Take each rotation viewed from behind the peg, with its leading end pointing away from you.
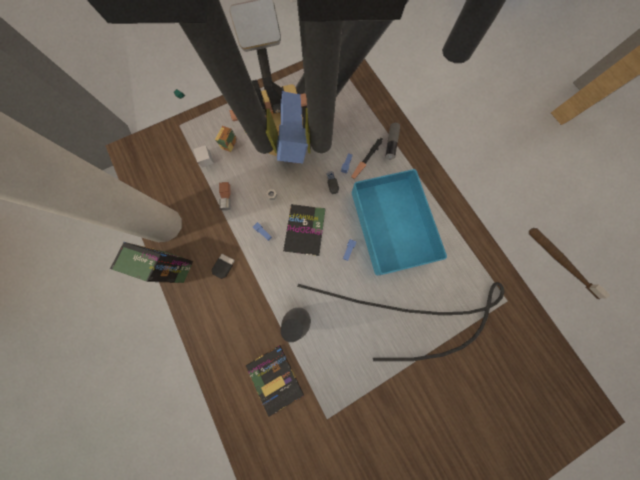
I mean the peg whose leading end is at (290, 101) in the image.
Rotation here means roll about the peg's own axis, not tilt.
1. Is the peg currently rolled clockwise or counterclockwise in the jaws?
clockwise
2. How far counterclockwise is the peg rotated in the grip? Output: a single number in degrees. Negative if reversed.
-15
